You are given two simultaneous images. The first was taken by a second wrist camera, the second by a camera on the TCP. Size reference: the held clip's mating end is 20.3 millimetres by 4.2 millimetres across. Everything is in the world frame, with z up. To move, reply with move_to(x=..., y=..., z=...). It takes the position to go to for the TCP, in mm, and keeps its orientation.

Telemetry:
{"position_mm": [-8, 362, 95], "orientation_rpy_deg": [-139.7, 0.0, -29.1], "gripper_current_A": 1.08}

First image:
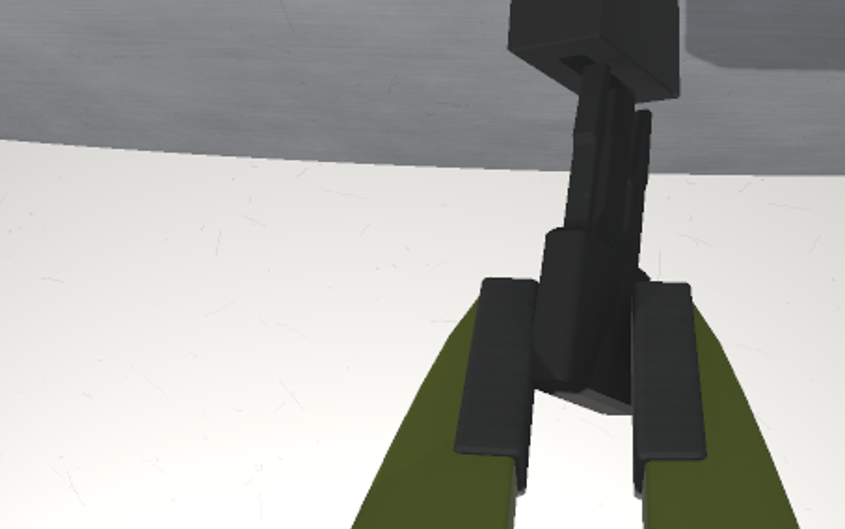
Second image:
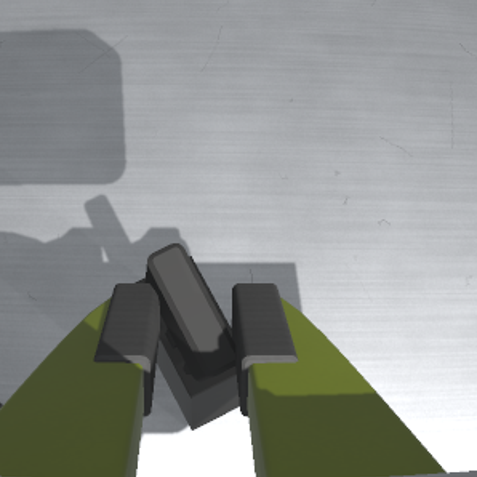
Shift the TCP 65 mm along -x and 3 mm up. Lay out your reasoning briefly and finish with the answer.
Now at [-8, 362, 95]
Move by [-65, 0, 3]
x: -8 - 65 = -73
y: 362 + 0 = 362
z: 95 + 3 = 98
So: move_to(x=-73, y=362, z=98)
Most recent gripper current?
1.08 A
